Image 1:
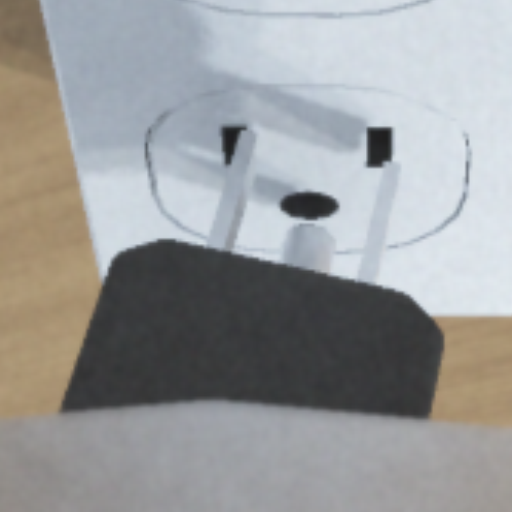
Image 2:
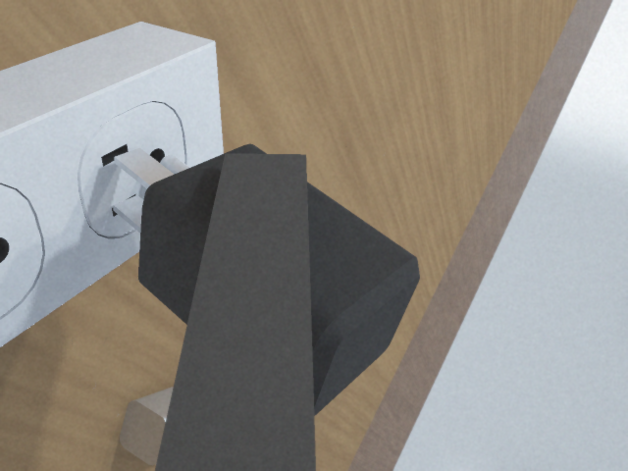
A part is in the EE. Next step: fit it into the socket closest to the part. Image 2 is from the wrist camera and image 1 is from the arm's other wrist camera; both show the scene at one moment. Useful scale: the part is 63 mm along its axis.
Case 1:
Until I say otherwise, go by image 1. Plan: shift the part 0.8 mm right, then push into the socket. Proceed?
Not yet. That move goes the wrong way. Tilt the part's rear end 12 degrees right and 7 degrees away from the camera, pivoting on its tip. Roll it 3 degrees counterclockwise, as seen from its rear end. Shift the part 0.8 mm left. Then push it straight in.
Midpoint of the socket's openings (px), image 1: [308, 174]
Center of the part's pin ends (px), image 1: [316, 198]
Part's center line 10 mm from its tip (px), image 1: [290, 293]
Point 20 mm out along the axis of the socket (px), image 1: [302, 387]
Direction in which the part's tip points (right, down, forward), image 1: [0.21, -0.70, 0.68]
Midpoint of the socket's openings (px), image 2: [137, 170]
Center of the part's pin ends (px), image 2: [144, 171]
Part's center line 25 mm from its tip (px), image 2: [223, 233]
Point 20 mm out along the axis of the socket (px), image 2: [206, 198]
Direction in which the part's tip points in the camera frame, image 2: [-0.74, -0.55, 0.38]
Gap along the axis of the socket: 2.4 mm
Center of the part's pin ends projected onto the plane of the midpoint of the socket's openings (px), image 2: [136, 167]
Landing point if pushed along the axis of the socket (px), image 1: [316, 174]

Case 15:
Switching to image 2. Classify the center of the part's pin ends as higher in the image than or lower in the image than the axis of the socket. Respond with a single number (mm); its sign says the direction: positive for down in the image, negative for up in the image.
-0.6
